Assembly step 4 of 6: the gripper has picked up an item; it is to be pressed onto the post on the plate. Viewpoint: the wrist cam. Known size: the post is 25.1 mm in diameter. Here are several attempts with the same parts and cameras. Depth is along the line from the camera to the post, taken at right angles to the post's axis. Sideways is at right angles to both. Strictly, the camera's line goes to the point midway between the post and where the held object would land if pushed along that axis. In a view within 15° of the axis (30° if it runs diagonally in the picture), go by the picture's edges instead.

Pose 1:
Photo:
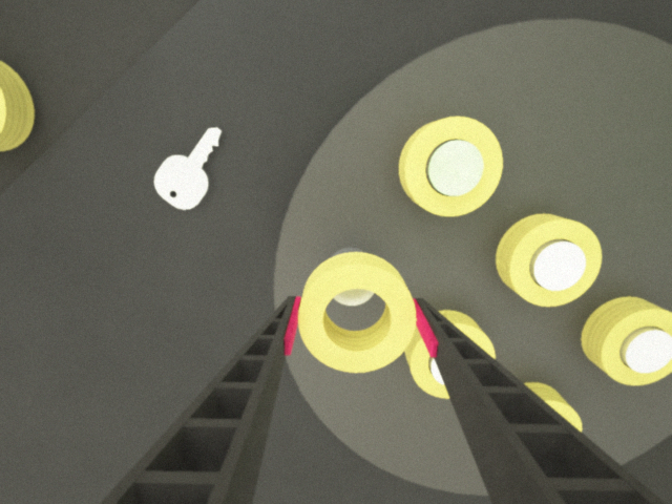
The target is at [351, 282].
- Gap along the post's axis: 25.7 mm

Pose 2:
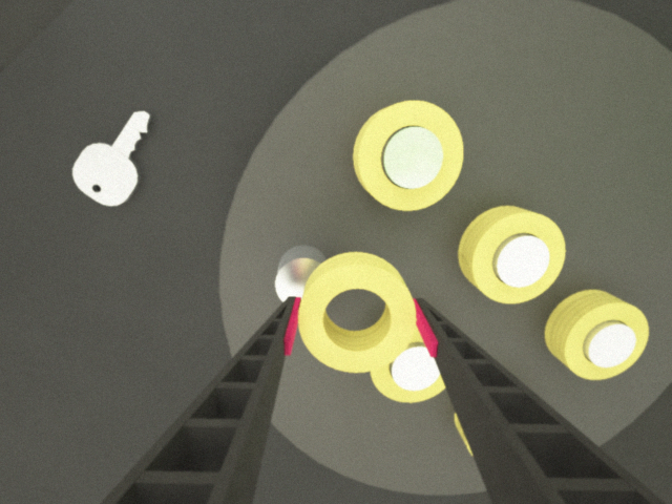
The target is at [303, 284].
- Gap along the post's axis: 11.2 mm

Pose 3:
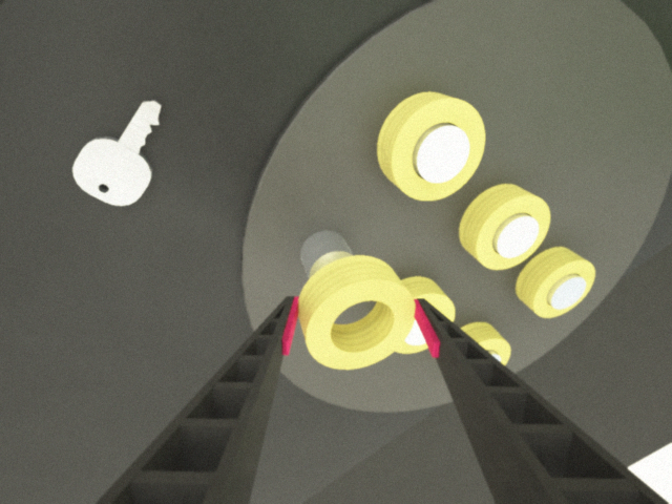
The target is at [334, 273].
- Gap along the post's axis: 22.1 mm

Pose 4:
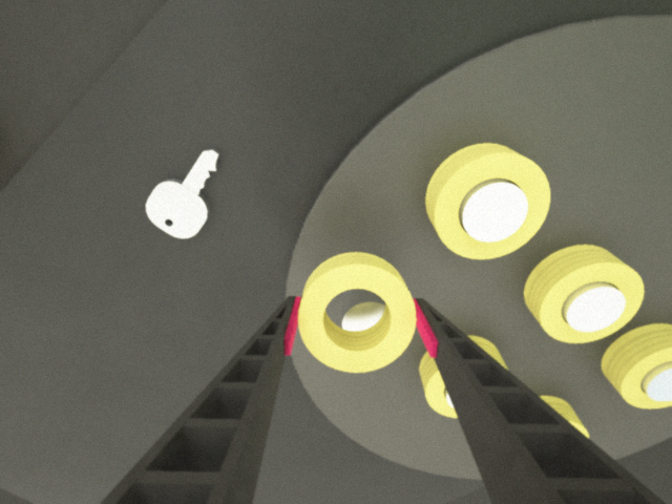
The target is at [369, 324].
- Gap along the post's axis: 5.5 mm

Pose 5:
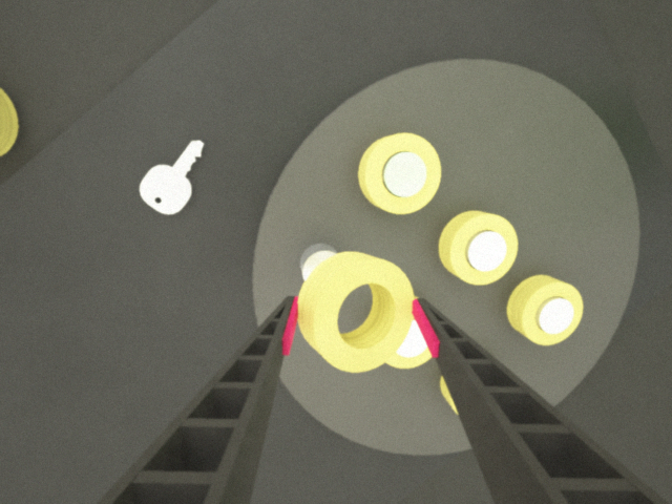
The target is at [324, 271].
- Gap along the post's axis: 59.5 mm

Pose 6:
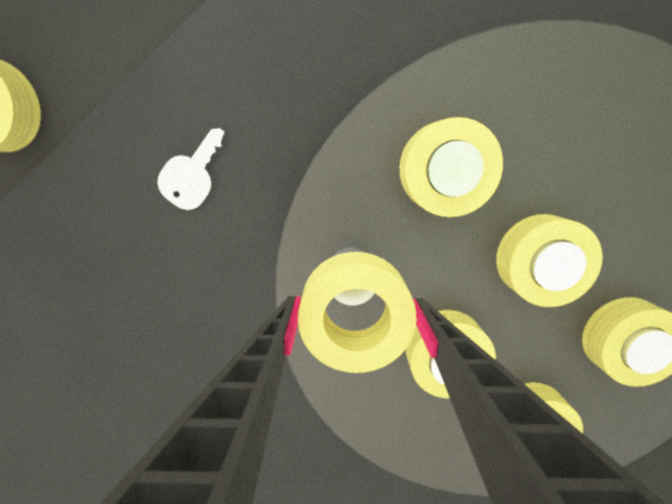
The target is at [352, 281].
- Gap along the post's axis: 27.1 mm

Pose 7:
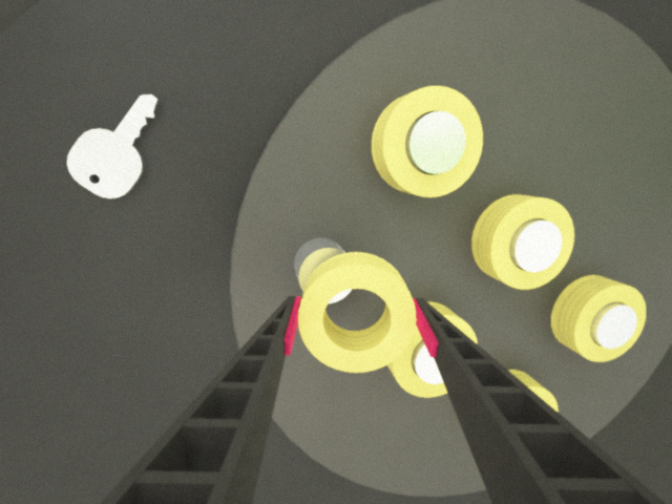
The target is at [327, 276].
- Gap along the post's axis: 4.8 mm

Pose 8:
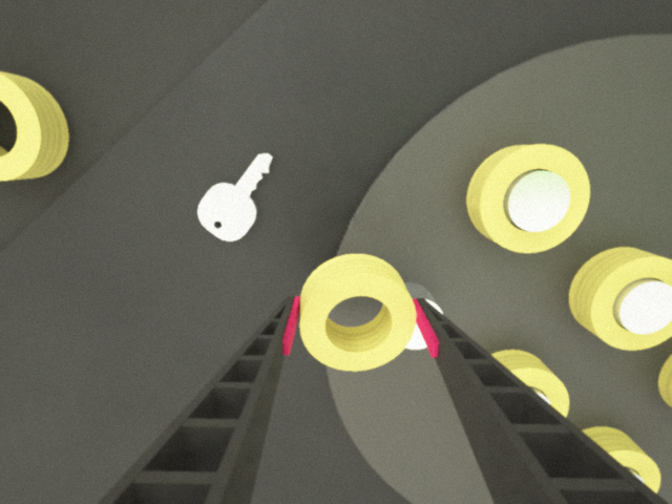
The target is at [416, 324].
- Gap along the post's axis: 4.2 mm
